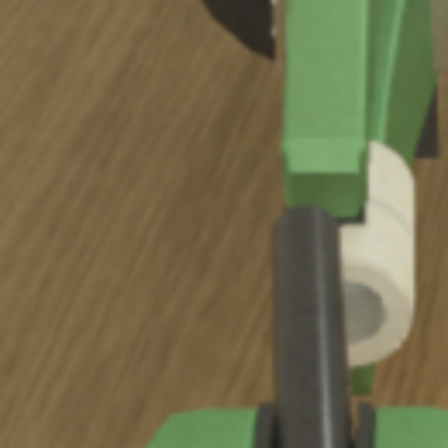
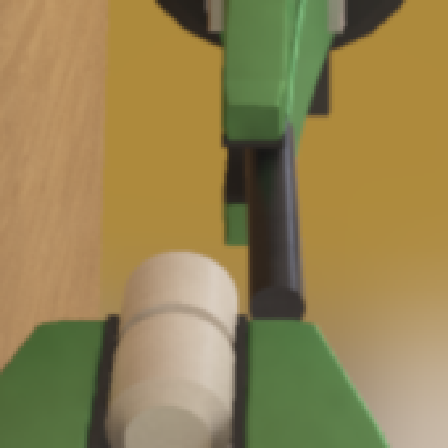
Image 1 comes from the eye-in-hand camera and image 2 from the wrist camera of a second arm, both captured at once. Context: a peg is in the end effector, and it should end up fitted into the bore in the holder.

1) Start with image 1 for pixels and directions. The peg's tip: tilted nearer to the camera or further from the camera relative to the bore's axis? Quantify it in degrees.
1° nearer
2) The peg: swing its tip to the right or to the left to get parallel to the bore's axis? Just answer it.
Right
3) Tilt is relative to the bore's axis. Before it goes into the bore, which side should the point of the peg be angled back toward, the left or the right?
It should be angled back toward the right.
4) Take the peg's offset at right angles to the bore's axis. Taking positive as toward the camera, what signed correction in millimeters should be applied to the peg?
-9.4 mm
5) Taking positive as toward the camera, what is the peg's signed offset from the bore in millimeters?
+9.4 mm
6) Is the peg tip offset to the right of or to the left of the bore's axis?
Left
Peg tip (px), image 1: [305, 235]
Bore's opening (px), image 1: [347, 314]
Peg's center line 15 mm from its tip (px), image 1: [309, 334]
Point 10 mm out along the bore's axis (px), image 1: [344, 378]
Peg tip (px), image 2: [277, 309]
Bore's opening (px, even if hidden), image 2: [180, 297]
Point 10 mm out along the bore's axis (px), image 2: [184, 247]
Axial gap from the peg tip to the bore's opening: 2.8 mm
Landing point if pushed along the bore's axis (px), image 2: [277, 323]
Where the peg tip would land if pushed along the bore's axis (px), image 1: [307, 218]
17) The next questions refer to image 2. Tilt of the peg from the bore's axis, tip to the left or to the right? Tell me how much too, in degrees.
2° right
